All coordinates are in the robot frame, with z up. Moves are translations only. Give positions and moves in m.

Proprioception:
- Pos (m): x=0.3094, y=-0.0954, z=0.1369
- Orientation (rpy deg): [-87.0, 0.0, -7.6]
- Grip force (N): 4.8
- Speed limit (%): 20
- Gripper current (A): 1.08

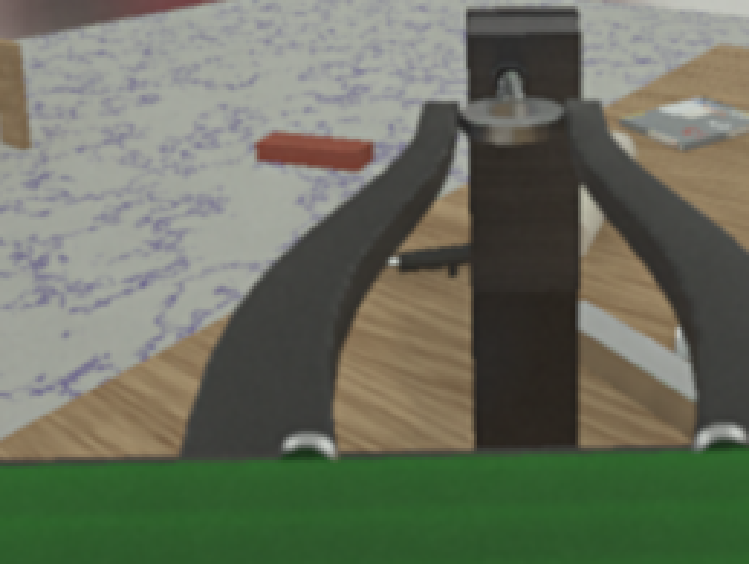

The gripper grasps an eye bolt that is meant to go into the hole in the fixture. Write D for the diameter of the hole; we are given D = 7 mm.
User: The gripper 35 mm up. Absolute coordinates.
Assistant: x=0.3094, y=-0.0954, z=0.1719
